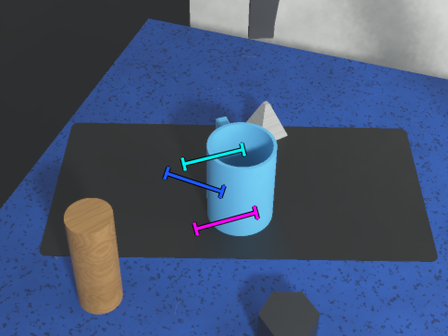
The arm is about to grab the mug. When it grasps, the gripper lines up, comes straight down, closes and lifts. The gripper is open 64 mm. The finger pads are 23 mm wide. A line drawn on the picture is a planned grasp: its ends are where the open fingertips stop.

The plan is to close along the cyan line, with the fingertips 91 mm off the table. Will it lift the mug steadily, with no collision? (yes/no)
yes
